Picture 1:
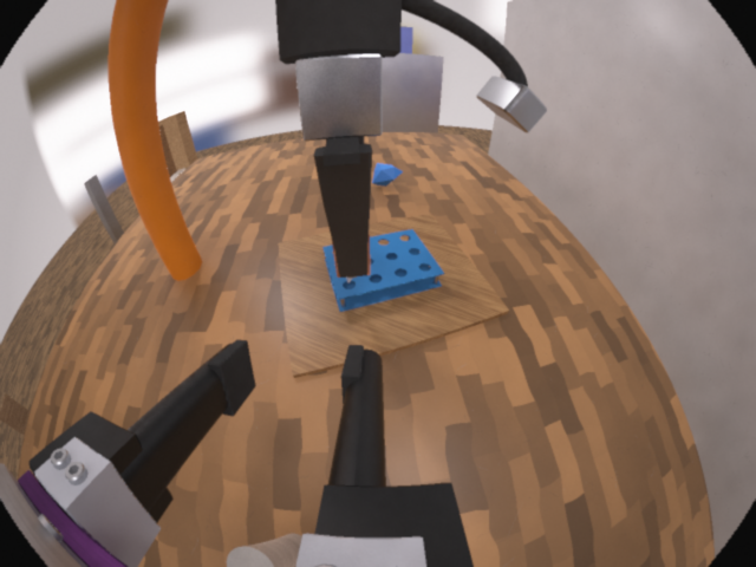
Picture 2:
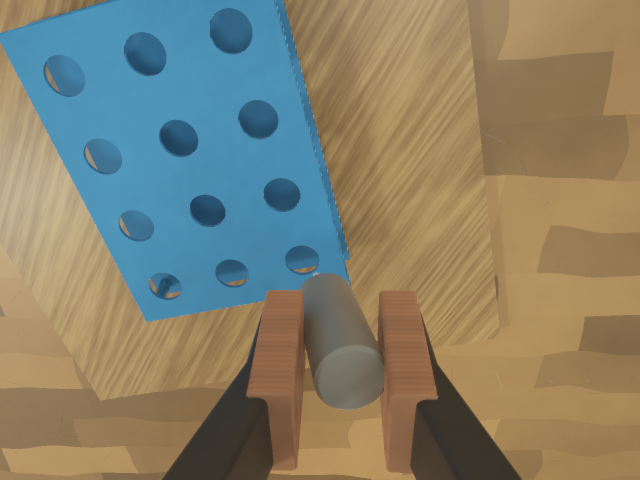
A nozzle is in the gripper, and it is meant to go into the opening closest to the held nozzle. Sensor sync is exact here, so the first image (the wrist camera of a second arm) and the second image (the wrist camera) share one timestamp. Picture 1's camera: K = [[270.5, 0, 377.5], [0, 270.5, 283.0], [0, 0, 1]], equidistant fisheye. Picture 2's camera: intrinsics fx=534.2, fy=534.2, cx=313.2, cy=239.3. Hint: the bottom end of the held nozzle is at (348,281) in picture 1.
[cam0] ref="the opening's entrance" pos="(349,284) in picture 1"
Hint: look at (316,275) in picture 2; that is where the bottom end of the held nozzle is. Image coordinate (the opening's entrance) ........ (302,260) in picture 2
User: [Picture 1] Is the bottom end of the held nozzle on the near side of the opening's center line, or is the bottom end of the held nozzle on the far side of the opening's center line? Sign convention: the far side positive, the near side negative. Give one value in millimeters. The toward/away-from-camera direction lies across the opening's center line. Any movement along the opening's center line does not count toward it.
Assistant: -5.6

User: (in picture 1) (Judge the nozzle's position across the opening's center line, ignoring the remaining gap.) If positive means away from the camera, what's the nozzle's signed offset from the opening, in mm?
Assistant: -5.6 mm

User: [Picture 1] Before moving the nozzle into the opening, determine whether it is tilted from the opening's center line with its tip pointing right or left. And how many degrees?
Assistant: left, 9°

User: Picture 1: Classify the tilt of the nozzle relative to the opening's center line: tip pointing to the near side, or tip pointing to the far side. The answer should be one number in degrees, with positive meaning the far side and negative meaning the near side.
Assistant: 11

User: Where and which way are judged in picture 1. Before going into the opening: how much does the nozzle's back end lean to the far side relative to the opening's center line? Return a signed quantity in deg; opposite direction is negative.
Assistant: -11
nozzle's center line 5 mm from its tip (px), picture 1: (349,278)
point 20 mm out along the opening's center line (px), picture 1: (347,269)
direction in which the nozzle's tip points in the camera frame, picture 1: [-0.19, 0.56, 0.81]
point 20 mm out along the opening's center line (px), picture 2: (298,292)
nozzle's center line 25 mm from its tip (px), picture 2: (327,307)
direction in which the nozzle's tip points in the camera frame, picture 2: [-0.14, -0.34, 0.93]
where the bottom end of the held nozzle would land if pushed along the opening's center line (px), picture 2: (317,260)
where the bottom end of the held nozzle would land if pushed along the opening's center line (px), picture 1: (349,288)

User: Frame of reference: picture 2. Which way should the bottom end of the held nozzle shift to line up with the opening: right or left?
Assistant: left

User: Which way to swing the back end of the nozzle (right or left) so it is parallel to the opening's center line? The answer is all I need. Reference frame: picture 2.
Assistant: left

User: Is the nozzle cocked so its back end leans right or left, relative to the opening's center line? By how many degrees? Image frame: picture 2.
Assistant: right, 9°
